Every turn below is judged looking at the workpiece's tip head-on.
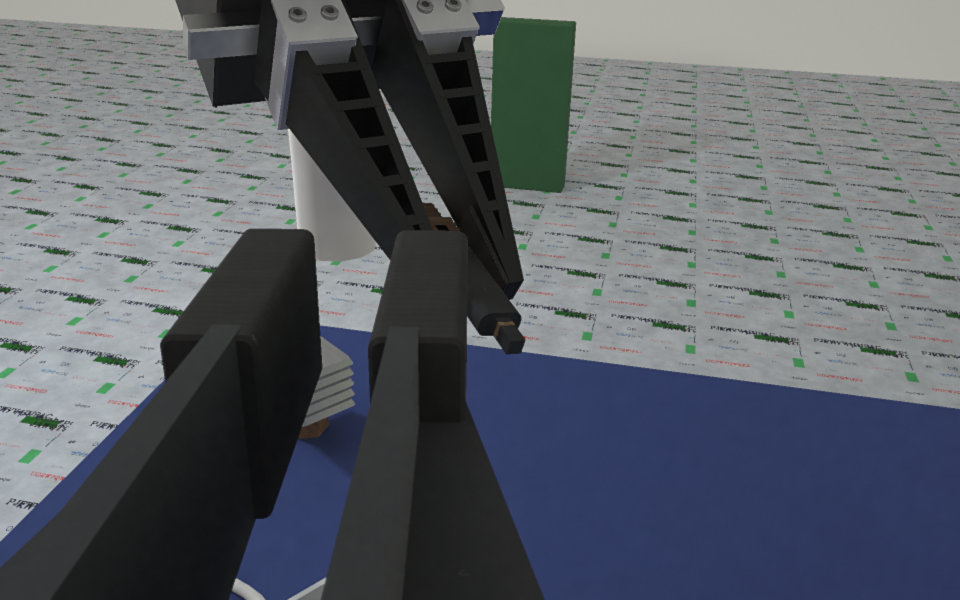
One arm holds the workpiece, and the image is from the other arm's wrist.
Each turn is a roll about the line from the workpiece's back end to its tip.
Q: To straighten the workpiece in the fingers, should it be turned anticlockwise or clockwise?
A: Anticlockwise
